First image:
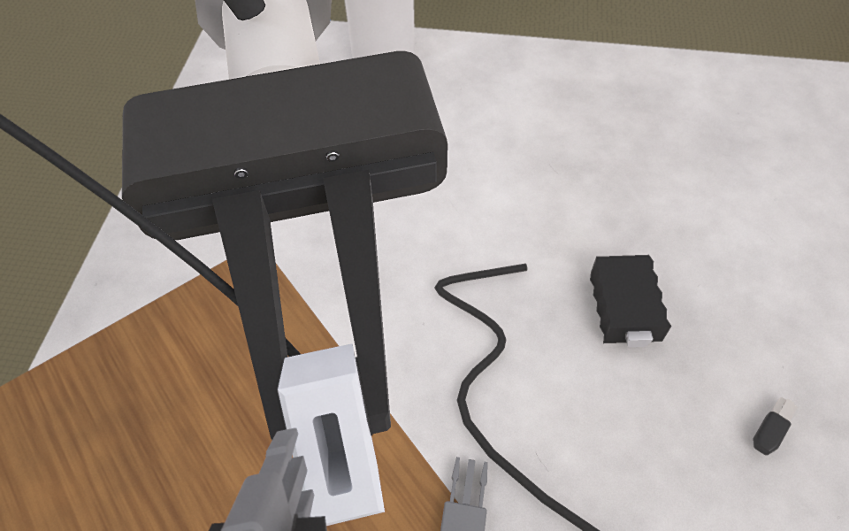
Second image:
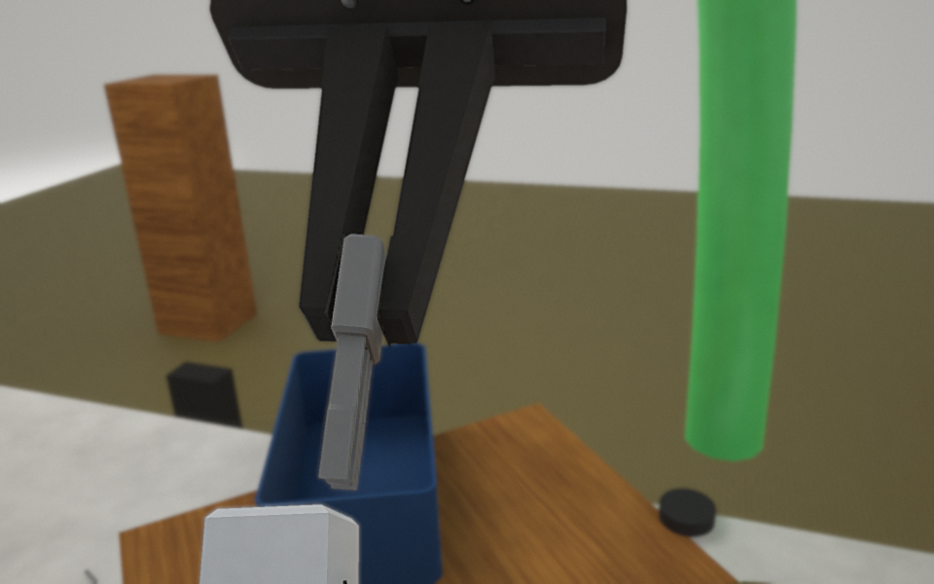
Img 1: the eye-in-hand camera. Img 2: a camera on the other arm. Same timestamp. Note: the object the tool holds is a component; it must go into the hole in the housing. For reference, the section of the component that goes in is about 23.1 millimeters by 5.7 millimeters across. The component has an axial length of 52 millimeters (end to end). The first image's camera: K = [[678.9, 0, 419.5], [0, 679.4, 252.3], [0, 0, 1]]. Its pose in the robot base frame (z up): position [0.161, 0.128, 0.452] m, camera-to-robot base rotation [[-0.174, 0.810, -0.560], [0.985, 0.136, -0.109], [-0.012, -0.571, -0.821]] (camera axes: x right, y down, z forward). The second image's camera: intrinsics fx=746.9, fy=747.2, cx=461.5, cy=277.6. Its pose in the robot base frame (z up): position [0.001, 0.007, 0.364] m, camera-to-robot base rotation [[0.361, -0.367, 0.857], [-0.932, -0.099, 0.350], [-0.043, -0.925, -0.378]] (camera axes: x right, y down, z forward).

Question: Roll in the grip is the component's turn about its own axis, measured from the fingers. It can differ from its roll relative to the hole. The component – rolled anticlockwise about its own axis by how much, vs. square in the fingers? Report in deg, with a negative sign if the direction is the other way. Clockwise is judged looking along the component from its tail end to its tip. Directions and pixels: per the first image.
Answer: 9

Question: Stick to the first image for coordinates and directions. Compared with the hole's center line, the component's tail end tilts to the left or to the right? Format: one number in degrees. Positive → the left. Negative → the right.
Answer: 6

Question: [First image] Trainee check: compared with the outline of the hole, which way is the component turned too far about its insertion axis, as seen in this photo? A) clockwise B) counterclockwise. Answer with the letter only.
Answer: B

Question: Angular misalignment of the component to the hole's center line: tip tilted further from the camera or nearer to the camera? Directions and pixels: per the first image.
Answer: Nearer

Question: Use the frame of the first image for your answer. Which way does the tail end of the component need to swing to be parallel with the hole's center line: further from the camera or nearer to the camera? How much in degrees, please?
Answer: Nearer, 2°

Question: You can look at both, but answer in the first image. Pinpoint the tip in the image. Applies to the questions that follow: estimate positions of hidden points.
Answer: [295, 464]

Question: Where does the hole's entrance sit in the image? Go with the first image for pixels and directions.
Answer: [332, 454]

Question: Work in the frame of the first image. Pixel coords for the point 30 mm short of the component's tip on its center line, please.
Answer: [275, 526]

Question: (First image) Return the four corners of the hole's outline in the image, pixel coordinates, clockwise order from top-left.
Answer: [311, 417], [336, 411], [353, 491], [329, 497]

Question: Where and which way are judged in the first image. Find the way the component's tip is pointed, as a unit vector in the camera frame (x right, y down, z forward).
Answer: [-0.02, -0.17, 0.99]

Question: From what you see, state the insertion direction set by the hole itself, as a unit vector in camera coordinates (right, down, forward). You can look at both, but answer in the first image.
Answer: [-0.13, -0.14, 0.98]

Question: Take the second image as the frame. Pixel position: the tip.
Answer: [338, 484]

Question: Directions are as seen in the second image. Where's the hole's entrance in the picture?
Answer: [292, 514]

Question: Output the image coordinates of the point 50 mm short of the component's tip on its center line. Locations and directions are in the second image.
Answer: [367, 264]

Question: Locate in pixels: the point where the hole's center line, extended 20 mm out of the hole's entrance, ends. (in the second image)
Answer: [296, 418]

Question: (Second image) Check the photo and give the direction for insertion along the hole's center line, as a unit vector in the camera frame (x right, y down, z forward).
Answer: [0.04, 0.93, -0.36]

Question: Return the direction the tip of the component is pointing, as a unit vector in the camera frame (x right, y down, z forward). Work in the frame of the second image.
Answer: [-0.07, 0.93, -0.37]

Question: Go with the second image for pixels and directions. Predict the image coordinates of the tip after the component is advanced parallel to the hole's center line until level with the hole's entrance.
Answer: [338, 511]

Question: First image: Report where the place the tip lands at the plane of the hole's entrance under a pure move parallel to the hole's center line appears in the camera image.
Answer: [296, 455]
